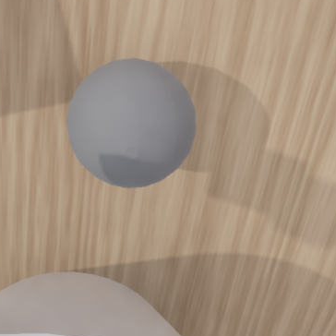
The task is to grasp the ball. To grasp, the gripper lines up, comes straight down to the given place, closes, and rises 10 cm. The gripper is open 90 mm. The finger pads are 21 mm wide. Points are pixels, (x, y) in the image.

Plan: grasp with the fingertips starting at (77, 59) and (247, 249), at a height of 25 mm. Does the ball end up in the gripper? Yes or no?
Yes
